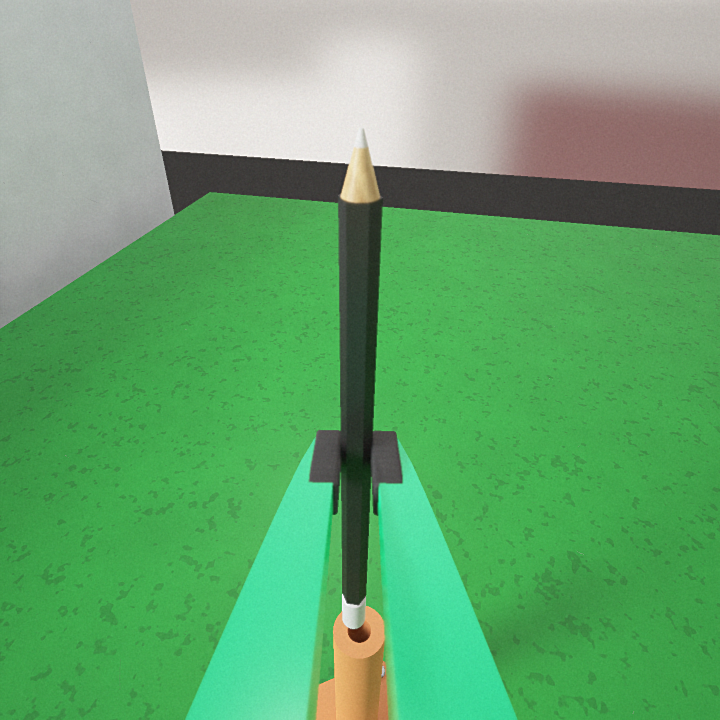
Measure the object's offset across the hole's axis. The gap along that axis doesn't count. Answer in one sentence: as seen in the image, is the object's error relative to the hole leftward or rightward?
Its error is leftward.
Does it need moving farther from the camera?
Yes.
